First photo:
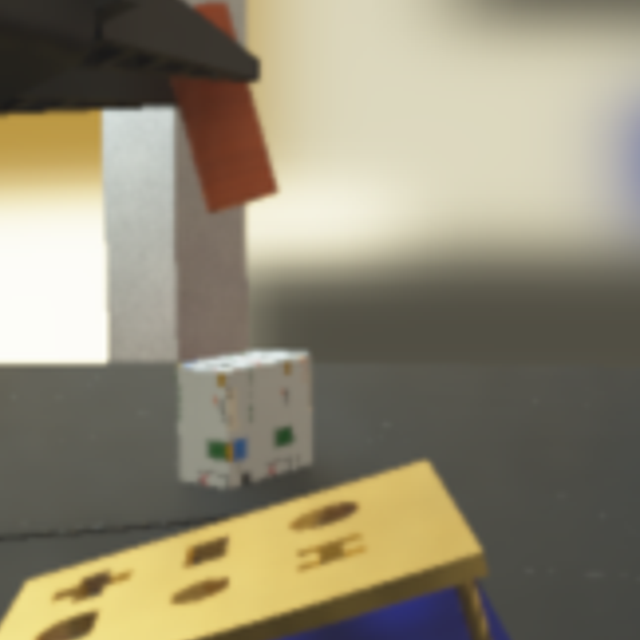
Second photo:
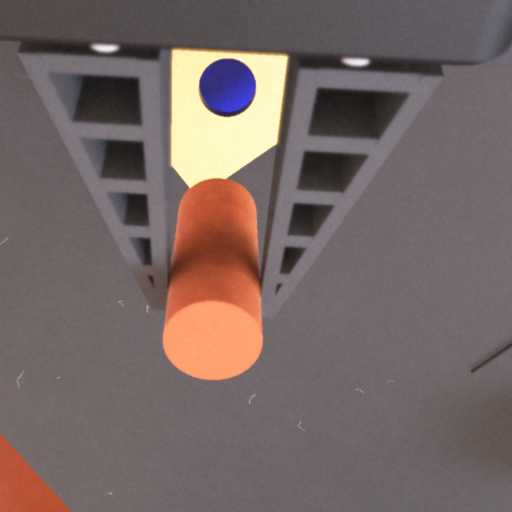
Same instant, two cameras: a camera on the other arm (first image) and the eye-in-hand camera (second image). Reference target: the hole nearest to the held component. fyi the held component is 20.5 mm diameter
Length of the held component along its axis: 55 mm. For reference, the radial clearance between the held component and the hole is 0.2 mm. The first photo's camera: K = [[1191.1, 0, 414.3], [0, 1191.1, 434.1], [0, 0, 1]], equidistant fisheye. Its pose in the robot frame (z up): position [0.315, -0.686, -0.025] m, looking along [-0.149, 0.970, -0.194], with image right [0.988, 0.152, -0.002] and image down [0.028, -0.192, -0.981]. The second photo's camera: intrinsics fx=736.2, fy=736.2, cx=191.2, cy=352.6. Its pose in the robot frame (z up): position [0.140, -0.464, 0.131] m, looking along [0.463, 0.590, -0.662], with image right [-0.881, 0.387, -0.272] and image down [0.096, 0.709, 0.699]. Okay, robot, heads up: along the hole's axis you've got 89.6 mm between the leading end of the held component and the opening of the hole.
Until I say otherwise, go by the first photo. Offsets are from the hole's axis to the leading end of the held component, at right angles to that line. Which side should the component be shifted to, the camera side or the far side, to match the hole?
The camera side, 3.7 mm.
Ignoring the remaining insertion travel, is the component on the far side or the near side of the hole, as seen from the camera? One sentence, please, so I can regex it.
It is on the far side.
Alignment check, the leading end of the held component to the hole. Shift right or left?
Left
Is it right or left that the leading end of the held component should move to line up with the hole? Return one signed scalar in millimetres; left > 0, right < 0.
+3.9
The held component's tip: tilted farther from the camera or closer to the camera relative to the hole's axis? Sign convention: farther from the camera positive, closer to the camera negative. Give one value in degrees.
-2
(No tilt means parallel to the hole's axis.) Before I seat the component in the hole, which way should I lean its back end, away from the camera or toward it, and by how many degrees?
Toward the camera, by 2 degrees.
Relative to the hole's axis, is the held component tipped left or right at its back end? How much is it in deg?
Right, 1°
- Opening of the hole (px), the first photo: (324, 516)
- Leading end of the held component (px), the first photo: (243, 203)
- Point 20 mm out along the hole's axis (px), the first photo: (303, 449)
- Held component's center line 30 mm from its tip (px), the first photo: (214, 98)
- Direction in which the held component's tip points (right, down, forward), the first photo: [0.26, 0.95, 0.18]
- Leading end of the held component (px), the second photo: (217, 213)
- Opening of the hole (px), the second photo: (227, 88)
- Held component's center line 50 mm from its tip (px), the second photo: (212, 328)
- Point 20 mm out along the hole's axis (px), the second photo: (226, 106)
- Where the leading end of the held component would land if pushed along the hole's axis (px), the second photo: (225, 103)
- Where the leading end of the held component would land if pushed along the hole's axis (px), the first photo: (336, 508)
